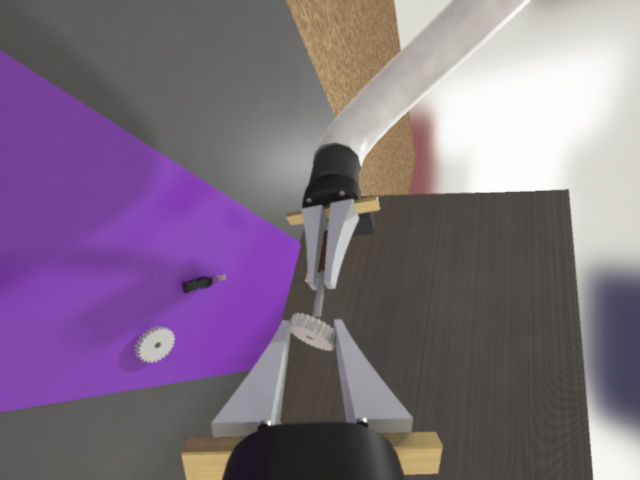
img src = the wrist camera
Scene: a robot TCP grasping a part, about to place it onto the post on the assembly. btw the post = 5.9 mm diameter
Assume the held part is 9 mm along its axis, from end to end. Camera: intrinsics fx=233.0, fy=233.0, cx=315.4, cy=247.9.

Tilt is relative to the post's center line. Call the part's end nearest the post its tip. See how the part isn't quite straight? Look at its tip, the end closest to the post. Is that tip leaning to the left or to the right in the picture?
Right
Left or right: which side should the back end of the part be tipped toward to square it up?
Right
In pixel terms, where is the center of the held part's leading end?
(314, 326)
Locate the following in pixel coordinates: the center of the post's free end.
(316, 315)
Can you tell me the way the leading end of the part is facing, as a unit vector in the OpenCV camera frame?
[0.41, -0.72, 0.56]
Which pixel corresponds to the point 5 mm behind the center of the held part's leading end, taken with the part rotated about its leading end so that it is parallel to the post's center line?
(313, 333)
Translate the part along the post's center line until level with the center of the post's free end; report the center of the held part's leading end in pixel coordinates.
(316, 316)
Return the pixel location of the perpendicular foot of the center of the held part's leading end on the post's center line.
(315, 325)
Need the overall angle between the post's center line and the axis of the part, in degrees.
16 deg
